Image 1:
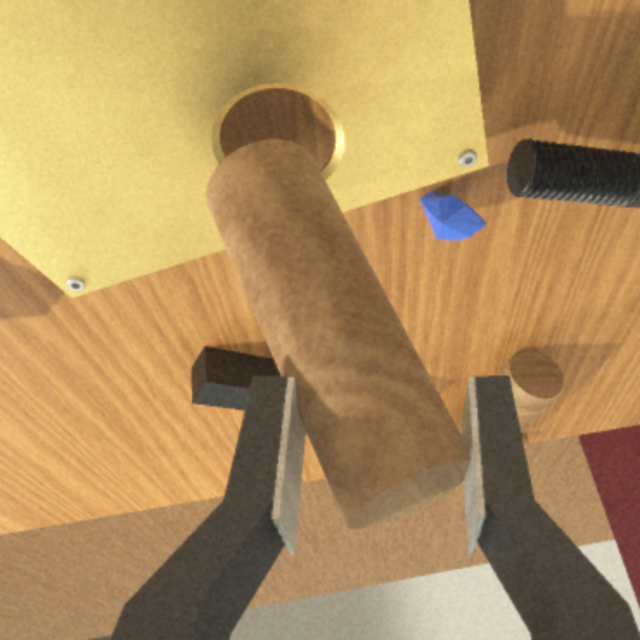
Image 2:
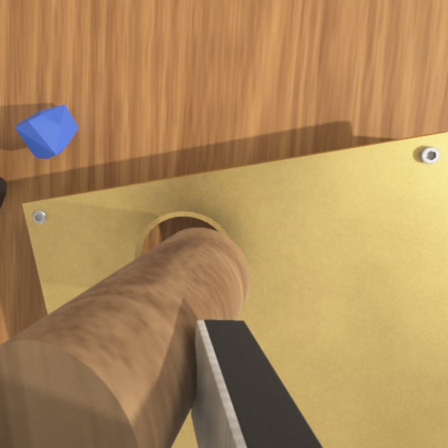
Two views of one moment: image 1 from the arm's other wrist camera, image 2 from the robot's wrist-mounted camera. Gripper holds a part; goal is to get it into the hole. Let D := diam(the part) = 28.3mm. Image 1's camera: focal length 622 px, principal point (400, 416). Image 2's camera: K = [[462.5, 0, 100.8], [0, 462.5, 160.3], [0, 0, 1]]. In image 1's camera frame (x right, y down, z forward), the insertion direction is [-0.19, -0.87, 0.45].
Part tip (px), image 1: (263, 188)
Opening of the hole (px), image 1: (279, 145)
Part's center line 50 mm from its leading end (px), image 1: (344, 354)
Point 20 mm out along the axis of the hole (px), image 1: (287, 201)
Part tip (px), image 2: (201, 274)
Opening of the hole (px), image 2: (184, 260)
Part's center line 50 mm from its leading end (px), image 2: (139, 341)
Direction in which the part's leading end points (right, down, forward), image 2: [0.44, -0.05, 0.90]
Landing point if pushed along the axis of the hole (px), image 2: (201, 258)
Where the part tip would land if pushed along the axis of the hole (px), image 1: (259, 151)

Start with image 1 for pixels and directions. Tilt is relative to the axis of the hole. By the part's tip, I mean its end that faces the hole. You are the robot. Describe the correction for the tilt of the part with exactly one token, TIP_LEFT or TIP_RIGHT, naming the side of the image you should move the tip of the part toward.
TIP_RIGHT

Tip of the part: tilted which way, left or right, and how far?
15° to the left

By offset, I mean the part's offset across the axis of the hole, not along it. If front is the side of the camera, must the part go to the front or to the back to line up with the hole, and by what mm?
To the front, 1.5 mm.

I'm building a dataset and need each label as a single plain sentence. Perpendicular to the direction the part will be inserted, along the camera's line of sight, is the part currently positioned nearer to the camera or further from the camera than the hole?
It is positioned further from the camera.

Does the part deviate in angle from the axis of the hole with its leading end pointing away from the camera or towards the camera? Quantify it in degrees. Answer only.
Towards, 4°

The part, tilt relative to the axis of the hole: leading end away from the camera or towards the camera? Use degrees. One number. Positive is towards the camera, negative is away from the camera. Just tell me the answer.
4

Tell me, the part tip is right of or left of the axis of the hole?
Left

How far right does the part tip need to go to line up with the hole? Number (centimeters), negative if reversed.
0.53
